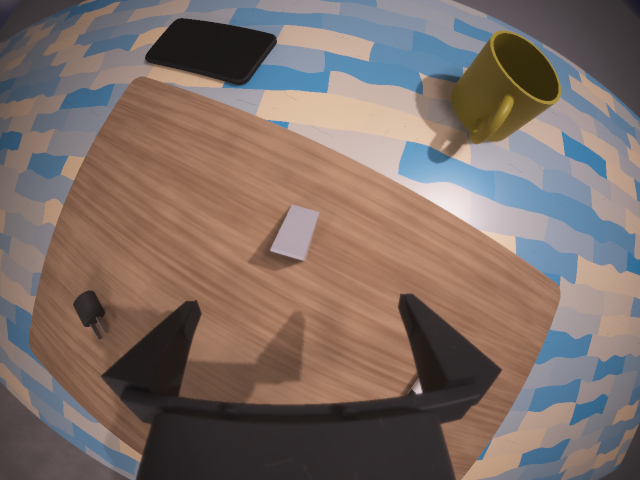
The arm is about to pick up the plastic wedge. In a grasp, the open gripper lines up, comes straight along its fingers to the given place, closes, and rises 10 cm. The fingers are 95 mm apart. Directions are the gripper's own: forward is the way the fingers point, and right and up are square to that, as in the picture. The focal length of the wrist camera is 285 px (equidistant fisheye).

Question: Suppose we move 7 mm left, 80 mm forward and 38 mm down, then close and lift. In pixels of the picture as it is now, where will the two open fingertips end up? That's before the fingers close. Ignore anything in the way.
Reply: (234, 272) and (356, 268)

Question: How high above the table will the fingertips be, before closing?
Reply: 4 mm

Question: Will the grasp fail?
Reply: Yes.
